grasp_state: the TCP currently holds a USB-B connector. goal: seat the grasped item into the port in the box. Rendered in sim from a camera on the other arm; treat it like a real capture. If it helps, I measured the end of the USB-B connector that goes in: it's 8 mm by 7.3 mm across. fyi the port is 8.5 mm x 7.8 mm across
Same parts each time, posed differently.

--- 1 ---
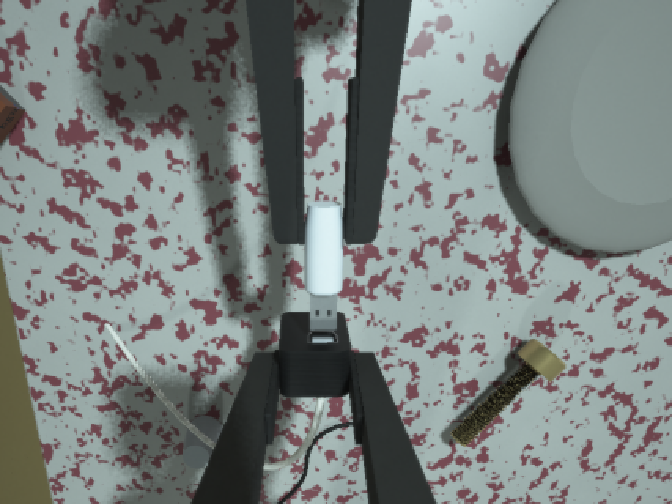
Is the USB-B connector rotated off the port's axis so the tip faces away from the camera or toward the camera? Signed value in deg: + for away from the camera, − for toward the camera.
0
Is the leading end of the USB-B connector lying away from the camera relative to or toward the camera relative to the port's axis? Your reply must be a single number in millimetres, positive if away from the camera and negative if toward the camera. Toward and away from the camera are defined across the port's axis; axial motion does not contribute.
0
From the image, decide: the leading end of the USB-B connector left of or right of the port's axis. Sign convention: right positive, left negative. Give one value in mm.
0

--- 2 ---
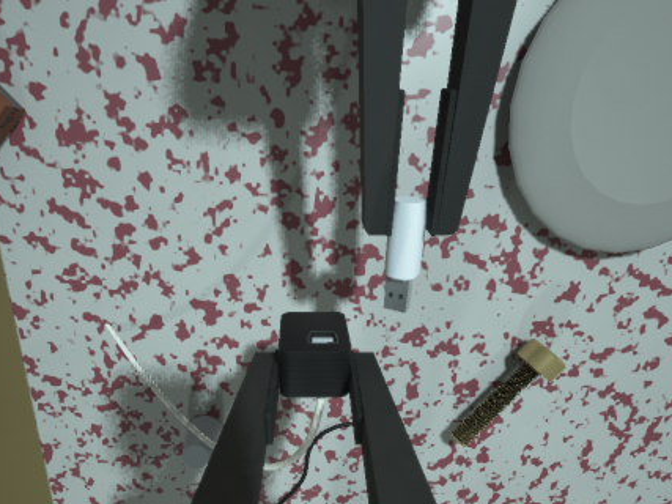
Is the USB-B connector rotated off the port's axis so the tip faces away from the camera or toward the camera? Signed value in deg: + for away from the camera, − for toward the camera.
+3
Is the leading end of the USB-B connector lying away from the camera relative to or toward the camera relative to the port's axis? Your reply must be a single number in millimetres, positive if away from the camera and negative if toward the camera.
+23
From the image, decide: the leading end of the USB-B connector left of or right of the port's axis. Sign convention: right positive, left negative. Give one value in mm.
+24

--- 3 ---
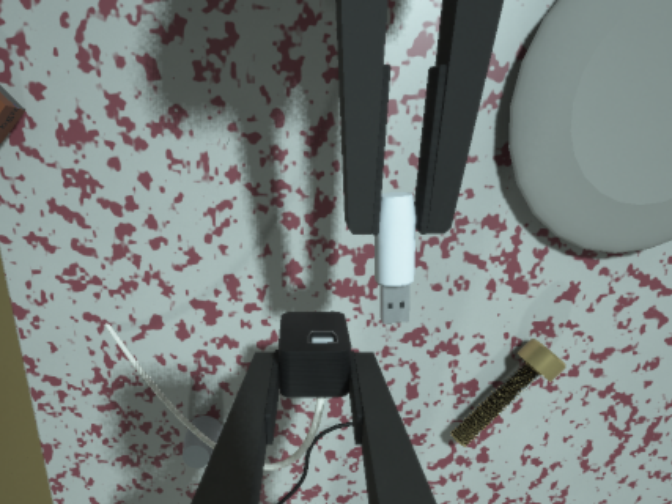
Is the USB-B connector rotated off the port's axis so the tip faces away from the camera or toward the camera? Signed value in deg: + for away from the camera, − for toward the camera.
-2
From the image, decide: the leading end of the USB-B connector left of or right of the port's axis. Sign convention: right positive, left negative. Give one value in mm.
+22

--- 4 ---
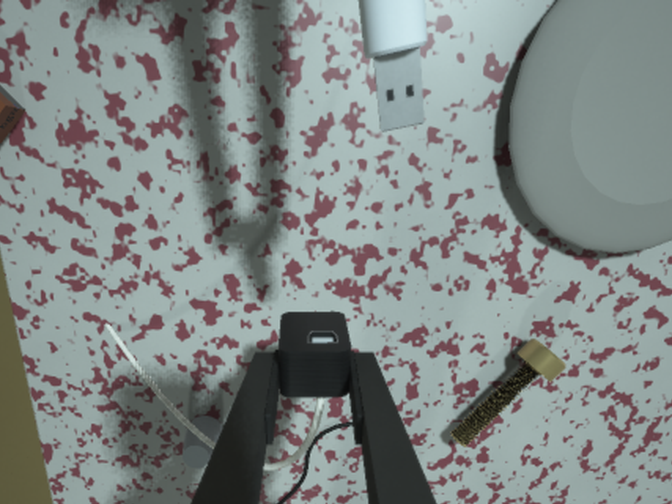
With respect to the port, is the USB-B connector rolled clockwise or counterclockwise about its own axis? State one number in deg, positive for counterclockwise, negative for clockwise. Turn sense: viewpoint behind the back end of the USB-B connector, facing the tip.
-6
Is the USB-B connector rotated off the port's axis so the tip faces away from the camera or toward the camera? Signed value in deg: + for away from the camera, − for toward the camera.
+2
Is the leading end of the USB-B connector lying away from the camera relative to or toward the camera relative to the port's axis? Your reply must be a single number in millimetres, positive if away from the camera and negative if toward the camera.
-29
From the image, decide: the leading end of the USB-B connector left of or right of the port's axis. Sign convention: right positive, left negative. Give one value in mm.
+17

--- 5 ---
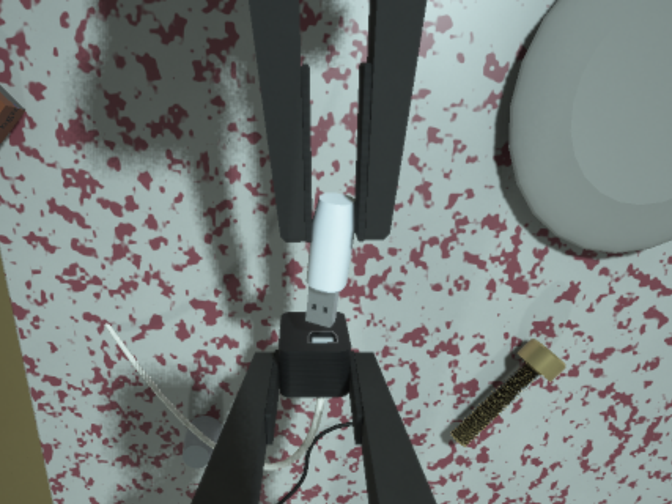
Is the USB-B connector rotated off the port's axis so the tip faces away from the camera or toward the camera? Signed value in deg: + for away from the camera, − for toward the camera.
+7
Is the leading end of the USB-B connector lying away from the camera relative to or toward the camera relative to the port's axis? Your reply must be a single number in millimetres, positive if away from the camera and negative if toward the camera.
-2
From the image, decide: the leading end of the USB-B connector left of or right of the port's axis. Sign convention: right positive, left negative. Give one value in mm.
0

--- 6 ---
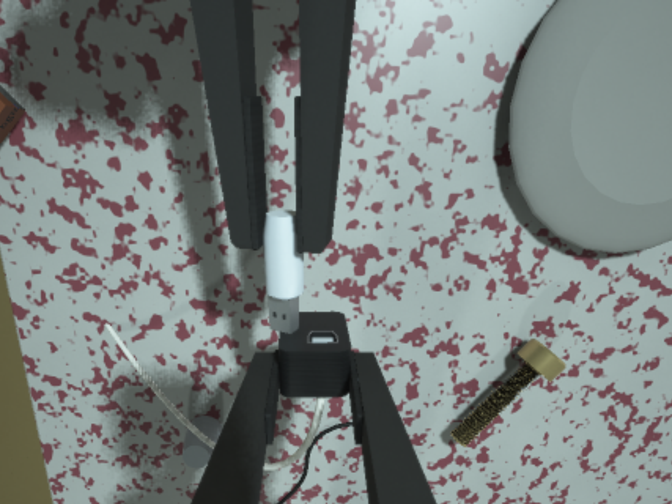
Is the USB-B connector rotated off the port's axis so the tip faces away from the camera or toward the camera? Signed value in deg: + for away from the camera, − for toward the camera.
0
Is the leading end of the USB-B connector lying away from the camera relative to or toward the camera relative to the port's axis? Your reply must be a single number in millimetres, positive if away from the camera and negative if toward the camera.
+6
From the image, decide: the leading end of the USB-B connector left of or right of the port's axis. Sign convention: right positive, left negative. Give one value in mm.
-12

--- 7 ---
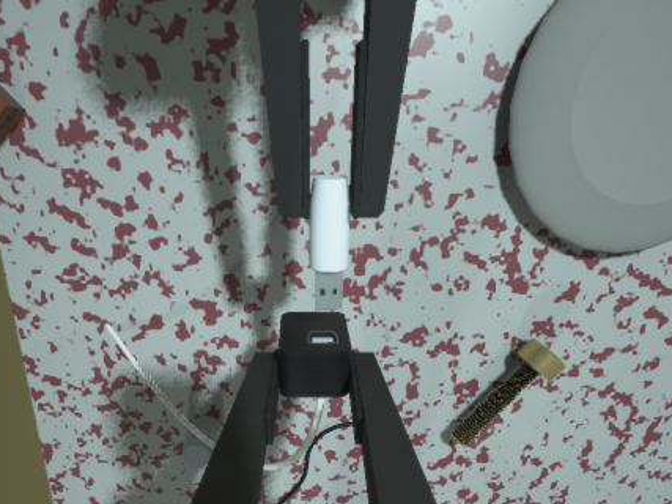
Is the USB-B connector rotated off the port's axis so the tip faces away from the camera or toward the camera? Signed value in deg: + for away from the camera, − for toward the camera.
0
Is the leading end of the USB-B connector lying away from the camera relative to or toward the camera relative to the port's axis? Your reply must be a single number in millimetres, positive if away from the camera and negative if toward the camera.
-1
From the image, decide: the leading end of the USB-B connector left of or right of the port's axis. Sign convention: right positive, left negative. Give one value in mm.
+1

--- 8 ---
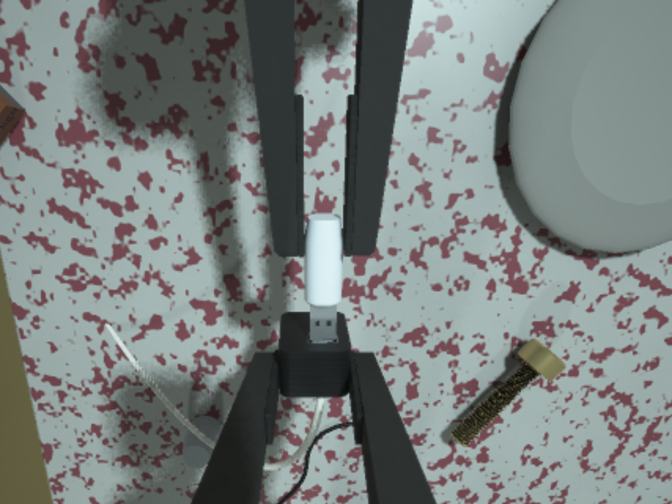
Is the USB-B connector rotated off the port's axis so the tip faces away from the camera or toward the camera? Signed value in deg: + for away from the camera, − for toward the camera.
0
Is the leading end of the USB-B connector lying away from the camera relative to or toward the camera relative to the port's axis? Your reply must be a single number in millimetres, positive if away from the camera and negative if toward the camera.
0
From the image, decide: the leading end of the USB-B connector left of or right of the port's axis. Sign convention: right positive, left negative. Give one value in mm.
0
